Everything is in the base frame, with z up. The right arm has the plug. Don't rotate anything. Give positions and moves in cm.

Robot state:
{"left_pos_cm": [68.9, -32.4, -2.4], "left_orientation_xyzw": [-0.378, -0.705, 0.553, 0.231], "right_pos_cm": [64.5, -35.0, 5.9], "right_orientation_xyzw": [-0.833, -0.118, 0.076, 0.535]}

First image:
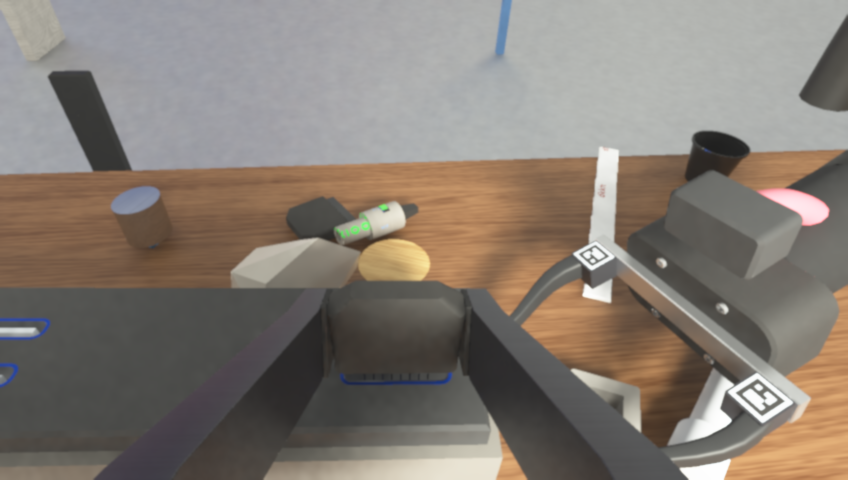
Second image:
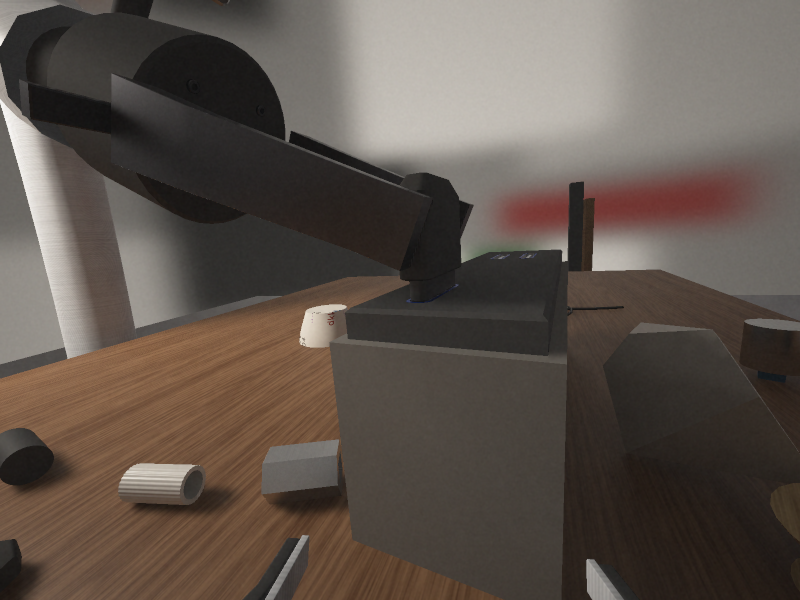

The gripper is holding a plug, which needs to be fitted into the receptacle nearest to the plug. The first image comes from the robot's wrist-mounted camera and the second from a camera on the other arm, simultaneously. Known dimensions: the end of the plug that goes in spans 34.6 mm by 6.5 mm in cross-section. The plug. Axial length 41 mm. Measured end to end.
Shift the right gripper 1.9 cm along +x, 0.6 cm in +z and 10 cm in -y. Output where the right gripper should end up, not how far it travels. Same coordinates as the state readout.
[66.4, -45.0, 6.5]
